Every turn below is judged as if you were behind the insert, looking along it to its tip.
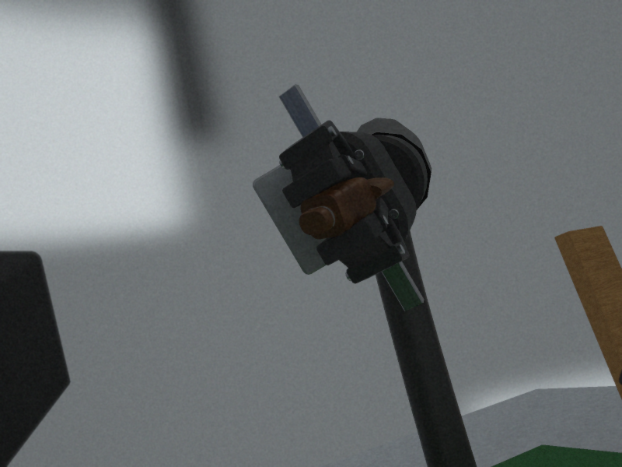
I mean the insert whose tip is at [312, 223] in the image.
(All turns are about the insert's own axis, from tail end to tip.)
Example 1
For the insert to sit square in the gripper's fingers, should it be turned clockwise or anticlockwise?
clockwise
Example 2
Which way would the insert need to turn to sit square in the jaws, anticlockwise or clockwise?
clockwise
